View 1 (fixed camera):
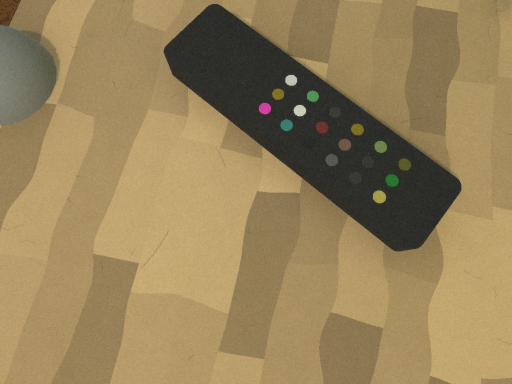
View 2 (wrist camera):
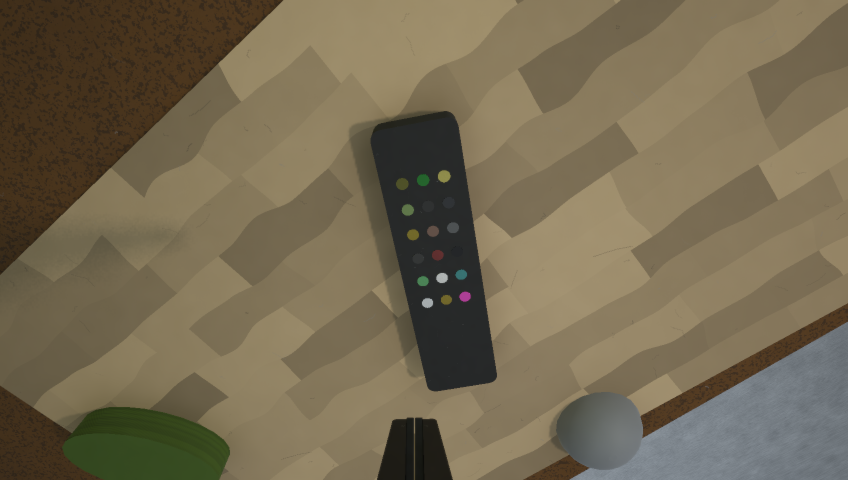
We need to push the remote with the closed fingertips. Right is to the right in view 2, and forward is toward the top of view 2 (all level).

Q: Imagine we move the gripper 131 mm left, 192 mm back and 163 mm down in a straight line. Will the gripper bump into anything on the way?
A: No.
